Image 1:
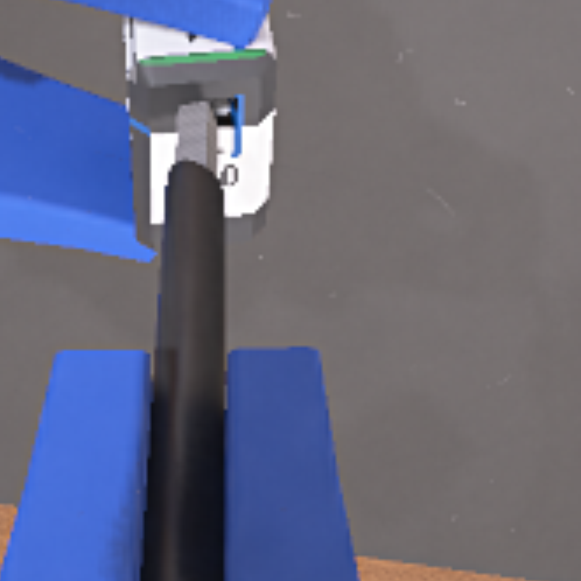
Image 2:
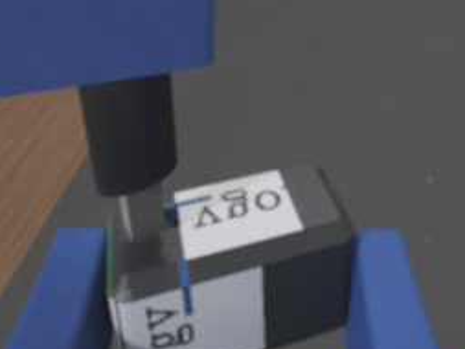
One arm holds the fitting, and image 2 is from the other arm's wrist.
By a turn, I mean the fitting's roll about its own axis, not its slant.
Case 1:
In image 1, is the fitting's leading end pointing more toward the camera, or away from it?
Away
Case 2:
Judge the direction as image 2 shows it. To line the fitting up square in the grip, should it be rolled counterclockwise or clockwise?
Clockwise
